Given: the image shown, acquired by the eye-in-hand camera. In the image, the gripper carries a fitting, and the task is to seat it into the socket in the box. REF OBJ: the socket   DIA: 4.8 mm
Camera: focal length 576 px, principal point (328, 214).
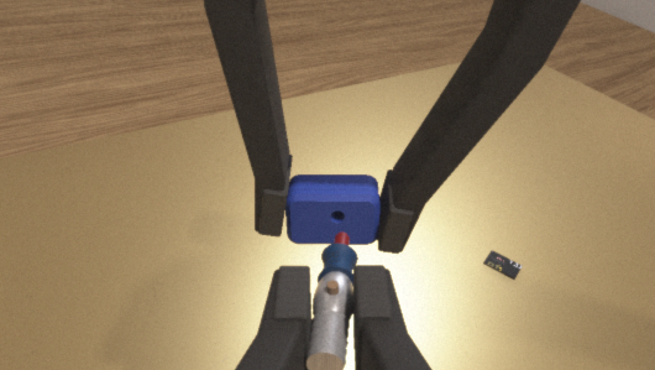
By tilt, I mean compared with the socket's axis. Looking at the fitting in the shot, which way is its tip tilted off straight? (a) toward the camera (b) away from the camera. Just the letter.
a
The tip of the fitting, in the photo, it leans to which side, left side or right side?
right
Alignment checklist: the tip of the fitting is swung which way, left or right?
right
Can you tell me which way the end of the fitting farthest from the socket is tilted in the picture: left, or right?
Left
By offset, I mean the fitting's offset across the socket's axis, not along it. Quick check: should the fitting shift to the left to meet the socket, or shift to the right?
It should shift to the left.
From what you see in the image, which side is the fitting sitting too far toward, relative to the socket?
The right
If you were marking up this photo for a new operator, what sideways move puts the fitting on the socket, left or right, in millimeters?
Left, 2 mm
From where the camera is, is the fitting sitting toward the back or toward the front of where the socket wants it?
front
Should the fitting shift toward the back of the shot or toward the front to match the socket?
Toward the back
